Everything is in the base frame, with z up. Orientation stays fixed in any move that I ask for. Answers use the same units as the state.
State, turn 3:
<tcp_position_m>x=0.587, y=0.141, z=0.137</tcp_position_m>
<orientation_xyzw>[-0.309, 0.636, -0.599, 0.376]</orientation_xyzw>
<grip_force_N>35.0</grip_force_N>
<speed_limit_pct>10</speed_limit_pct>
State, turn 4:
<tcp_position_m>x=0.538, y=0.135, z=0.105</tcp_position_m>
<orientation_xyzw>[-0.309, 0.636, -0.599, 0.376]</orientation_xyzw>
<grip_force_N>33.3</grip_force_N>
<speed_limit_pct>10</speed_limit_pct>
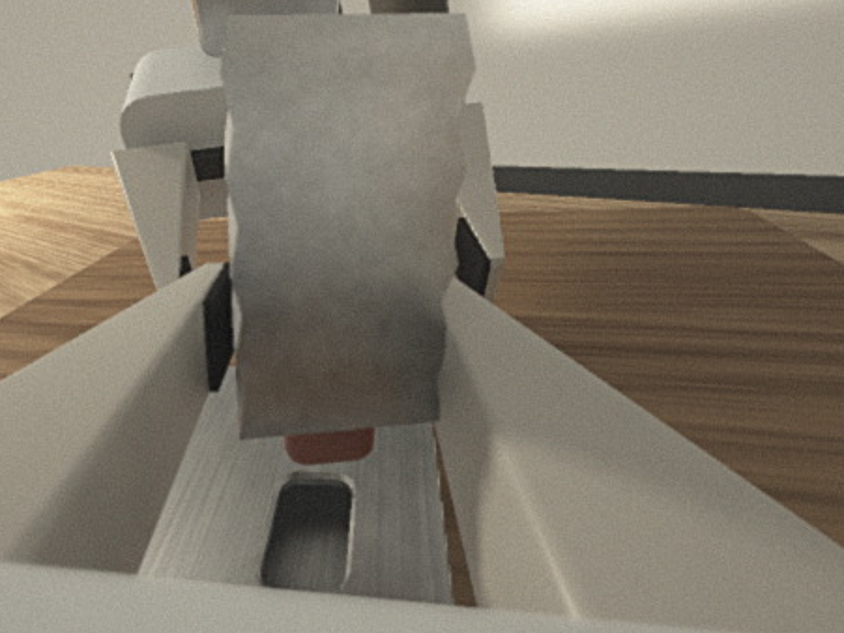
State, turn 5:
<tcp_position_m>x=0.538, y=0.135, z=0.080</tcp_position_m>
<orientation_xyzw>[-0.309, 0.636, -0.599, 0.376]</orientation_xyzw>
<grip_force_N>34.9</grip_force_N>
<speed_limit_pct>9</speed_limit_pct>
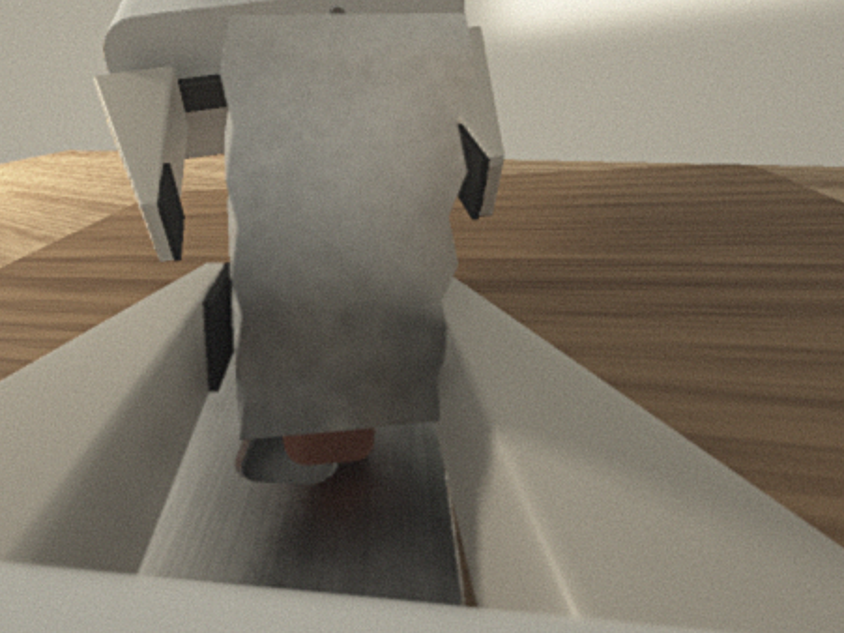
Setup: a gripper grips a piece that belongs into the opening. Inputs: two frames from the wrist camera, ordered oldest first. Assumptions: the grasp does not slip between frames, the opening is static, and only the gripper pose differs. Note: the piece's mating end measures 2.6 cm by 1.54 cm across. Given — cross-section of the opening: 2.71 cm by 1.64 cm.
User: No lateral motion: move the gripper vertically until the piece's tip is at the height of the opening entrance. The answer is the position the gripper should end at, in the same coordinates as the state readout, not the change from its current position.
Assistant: x=0.538, y=0.135, z=0.078

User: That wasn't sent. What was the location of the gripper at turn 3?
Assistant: x=0.587, y=0.141, z=0.137
